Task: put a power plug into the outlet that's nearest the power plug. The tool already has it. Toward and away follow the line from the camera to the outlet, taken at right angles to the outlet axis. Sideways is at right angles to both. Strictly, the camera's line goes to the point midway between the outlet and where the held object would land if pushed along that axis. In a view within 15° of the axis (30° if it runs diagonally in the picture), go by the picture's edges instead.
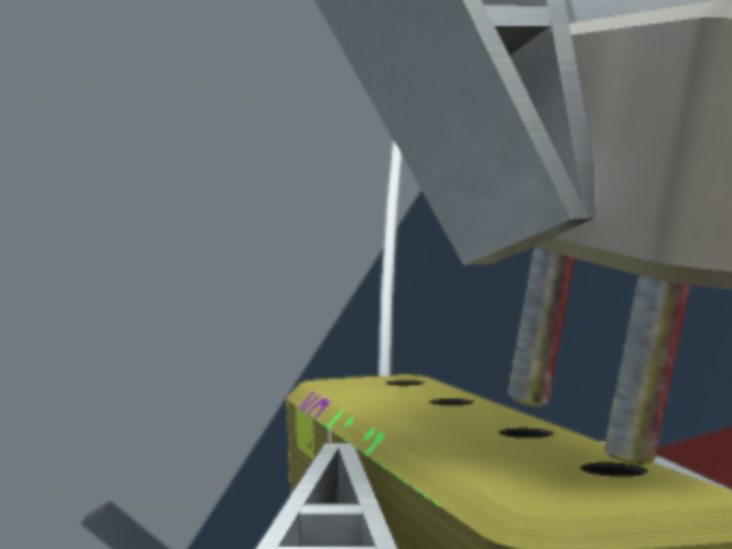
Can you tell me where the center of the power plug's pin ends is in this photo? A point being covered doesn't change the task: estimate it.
(573,427)

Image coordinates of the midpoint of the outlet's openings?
(566,449)

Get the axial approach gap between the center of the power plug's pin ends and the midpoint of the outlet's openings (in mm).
4 mm

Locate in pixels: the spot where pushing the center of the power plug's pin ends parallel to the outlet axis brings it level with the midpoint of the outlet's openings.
(574,464)

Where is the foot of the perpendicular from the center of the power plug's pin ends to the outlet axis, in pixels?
(565,415)

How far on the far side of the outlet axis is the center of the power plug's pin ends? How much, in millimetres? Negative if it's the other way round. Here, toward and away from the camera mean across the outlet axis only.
-7

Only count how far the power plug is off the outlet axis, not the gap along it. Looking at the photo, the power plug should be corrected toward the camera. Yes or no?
No

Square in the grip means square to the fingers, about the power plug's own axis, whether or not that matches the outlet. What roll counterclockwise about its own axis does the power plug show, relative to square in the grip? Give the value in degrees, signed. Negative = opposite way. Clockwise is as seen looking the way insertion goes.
-10.0

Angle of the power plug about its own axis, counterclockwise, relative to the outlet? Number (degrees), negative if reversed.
2.4

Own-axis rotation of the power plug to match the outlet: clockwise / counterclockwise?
clockwise

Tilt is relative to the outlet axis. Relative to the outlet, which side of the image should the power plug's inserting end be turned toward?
Right

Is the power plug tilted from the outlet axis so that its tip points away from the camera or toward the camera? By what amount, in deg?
away, 2.1 degrees
